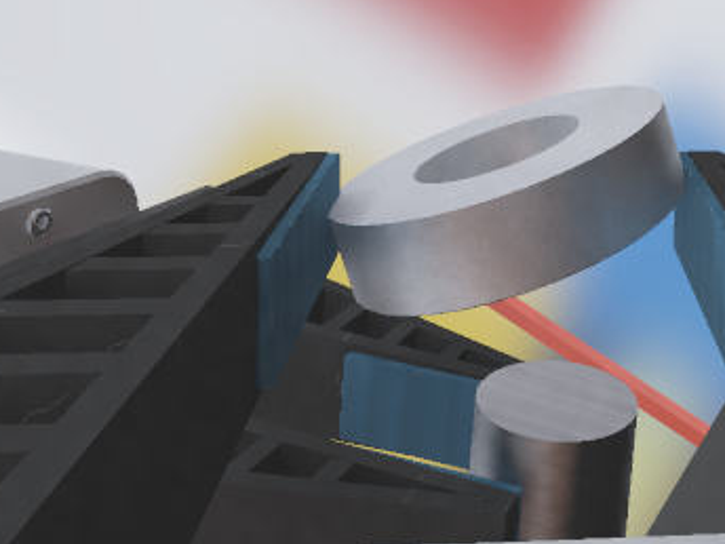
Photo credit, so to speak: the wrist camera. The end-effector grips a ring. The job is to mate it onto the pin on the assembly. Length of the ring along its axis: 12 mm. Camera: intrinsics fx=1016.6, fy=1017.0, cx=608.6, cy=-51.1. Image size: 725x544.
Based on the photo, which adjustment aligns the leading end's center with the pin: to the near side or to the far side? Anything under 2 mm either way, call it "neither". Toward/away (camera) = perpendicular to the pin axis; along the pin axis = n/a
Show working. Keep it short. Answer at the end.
Leading end at (522, 227), pin at (557, 398)
Gap along the axis ≈ 24.5 mm
Pushed straight on, it lands at (508, 397)
Its miss has a component of 2.7 px to the near side
Scale that way ≈ 3.5 px/mm
Offset = 2.7 / 3.5 = 0.8 mm
Answer: neither

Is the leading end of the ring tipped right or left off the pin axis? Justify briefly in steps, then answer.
Leading end at (522, 227)
10 mm back along its center line: (501, 160)
If it were straight, that would be at (528, 157)
The difference has a component of 26.8 px left
At about 7.17 px/mm, that's 26.8 / 7.17 = 3.7 mm
Its rear end leans asin(3.7 / 10) = 22° that way, so its leading end points right
Answer: right
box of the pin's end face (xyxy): [476, 360, 637, 441]
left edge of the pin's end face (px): (476, 392)
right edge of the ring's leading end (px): (686, 177)
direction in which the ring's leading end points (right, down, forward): [0.29, 0.95, 0.08]
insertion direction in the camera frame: [-0.09, 0.99, 0.05]
